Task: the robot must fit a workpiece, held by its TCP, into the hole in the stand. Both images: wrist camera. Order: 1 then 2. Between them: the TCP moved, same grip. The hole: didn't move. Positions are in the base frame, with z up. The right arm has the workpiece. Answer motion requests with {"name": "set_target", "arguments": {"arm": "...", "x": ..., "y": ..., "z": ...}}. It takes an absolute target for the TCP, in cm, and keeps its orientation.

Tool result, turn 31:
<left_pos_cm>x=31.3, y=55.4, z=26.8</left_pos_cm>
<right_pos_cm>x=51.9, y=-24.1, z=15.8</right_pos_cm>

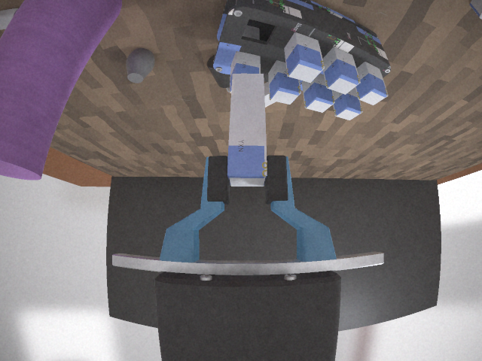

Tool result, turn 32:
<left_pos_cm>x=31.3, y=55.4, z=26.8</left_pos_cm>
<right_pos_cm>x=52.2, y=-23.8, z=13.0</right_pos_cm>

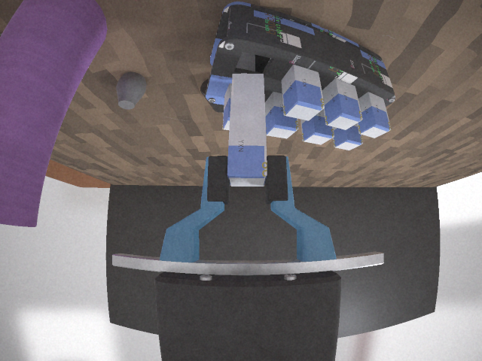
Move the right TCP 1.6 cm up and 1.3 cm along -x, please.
{"name": "set_target", "arguments": {"arm": "right", "x": 50.9, "y": -23.8, "z": 14.6}}

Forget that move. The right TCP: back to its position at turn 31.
{"name": "set_target", "arguments": {"arm": "right", "x": 51.9, "y": -24.1, "z": 15.8}}

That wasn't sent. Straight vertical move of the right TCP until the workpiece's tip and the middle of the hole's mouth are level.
{"name": "set_target", "arguments": {"arm": "right", "x": 52.2, "y": -23.8, "z": 12.3}}
